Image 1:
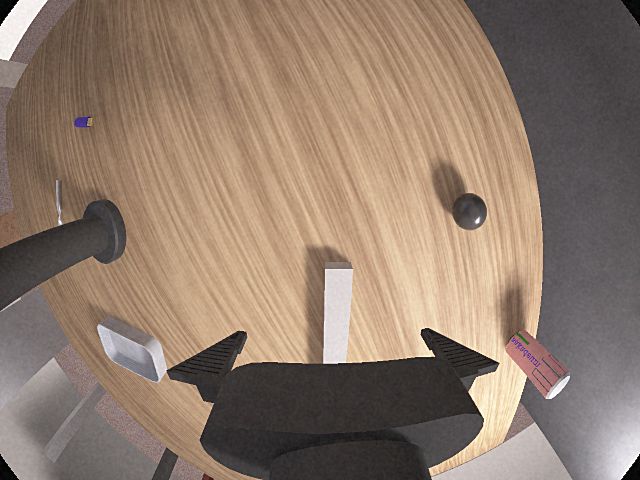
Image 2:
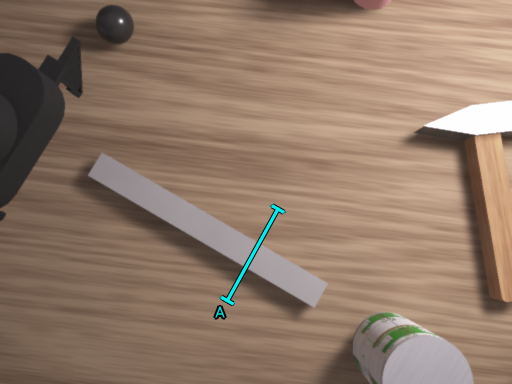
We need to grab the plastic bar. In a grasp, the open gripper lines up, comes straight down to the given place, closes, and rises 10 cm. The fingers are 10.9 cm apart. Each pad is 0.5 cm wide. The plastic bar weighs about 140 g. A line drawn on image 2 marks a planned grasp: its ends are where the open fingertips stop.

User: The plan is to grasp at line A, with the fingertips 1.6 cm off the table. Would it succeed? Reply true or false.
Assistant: true

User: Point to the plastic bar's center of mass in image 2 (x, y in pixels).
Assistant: [207, 229]
